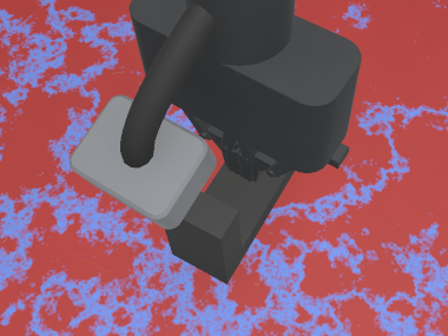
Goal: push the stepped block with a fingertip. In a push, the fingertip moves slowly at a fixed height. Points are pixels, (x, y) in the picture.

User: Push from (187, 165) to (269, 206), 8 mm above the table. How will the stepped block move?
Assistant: It slides, and turns clockwise by about 60° (seen from above).
